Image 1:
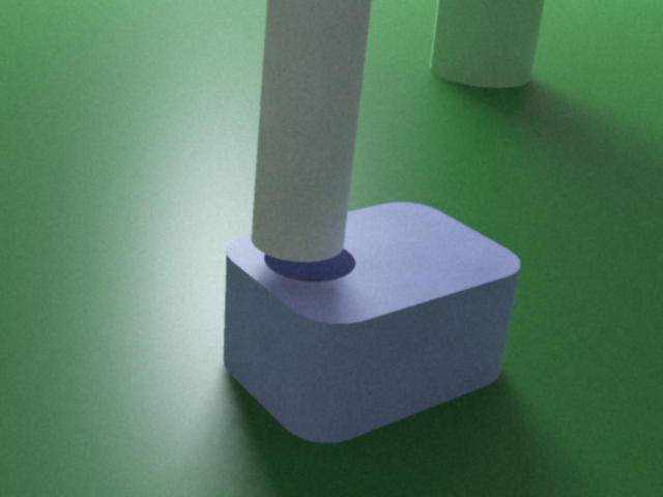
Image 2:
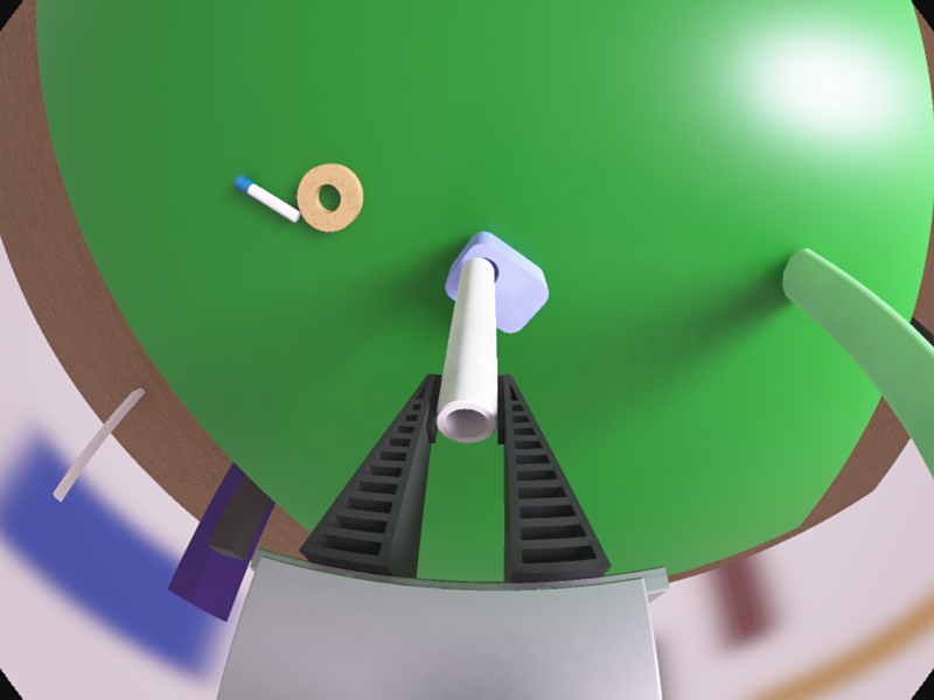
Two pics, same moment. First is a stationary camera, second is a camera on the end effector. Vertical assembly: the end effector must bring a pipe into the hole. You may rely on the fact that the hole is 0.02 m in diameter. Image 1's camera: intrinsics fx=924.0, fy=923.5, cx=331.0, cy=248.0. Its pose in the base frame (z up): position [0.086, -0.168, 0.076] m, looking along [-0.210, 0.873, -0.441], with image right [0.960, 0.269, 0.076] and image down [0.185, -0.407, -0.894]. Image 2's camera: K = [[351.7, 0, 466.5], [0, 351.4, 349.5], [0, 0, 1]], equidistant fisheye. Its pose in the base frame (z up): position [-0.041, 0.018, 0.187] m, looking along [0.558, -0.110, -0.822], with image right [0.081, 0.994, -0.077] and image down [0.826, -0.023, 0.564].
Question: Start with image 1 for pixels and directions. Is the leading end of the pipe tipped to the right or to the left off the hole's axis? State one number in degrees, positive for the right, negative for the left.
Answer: -1
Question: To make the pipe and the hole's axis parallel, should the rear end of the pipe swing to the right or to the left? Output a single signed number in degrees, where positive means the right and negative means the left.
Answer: -1
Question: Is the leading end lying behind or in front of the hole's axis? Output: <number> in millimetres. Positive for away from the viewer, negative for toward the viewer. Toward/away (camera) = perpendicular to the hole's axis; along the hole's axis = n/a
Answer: -2.3
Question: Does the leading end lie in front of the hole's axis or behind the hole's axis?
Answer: in front
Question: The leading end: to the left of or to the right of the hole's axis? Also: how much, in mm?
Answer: 2.9 mm left
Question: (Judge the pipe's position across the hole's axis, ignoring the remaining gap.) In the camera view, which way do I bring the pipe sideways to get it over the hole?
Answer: To the right
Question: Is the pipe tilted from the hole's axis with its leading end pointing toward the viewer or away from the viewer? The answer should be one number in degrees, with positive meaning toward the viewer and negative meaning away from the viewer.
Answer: 1
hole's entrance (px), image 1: (309, 259)
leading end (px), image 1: (297, 241)
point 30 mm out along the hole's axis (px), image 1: (319, 128)
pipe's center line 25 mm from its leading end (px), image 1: (307, 128)
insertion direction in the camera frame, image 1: [-0.08, 0.89, 0.44]
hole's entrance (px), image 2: (482, 272)
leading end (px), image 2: (477, 272)
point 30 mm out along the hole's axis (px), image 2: (480, 293)
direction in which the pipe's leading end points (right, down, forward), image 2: [0.05, -0.58, 0.82]
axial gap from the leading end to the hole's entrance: 5.4 mm
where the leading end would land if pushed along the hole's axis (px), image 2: (477, 269)
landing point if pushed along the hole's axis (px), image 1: (296, 263)
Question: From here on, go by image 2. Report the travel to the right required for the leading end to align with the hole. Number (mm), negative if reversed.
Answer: 3.4
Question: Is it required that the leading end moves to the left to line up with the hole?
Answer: no
